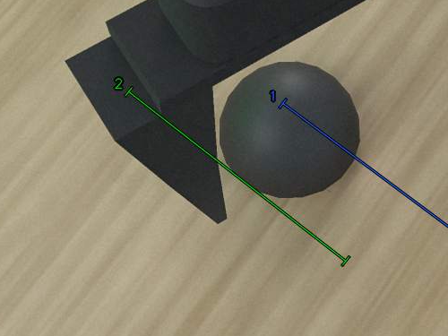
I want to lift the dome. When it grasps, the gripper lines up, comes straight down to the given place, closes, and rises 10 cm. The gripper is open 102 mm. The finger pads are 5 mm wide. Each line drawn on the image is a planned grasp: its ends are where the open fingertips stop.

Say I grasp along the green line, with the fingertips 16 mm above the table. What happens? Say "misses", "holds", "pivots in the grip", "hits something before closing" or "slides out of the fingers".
misses
